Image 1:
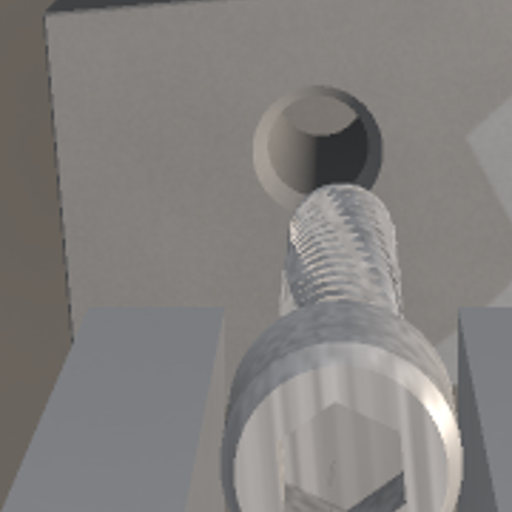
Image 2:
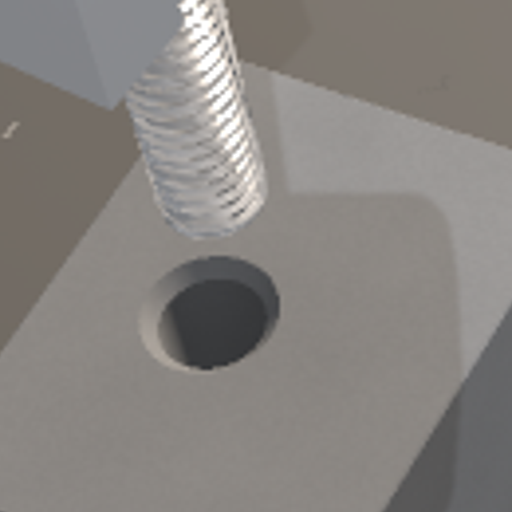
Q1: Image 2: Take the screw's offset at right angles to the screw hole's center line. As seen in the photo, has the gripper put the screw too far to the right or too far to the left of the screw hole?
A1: It has put it too far to the right.
